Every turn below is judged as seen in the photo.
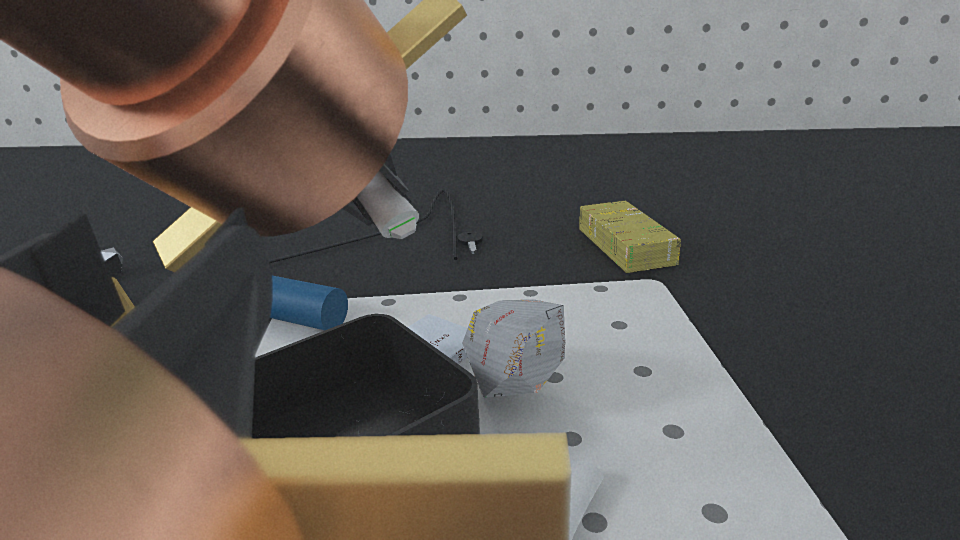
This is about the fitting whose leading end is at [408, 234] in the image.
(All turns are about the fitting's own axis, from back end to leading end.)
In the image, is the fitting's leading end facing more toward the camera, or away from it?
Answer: toward
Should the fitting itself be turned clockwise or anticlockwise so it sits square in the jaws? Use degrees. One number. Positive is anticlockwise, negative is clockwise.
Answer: 24
